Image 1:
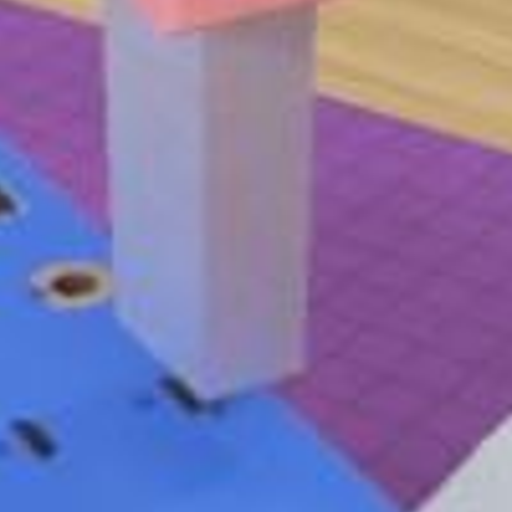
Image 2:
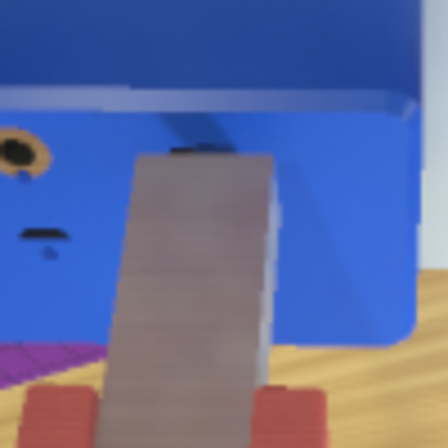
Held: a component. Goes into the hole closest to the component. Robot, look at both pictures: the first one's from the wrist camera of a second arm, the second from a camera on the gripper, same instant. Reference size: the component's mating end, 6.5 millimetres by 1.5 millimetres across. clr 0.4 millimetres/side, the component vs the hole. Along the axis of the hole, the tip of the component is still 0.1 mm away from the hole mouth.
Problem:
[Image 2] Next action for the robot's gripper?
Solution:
Shift the component 2.5 mm to the left and 1.7 mm further from the camera. Then slide it straight in.
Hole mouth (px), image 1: (182, 392)
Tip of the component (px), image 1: (208, 402)
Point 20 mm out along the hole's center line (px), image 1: (179, 186)
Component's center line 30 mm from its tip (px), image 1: (207, 77)
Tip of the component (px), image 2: (214, 148)
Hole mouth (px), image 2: (193, 154)
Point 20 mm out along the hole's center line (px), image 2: (178, 277)
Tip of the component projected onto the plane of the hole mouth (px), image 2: (214, 147)
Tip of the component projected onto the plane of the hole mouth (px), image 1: (208, 404)
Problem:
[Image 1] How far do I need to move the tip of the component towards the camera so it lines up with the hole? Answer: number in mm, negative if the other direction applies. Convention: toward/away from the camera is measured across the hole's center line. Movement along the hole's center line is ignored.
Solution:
-1.9
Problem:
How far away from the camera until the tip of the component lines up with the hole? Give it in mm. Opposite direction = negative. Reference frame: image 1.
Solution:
+1.9
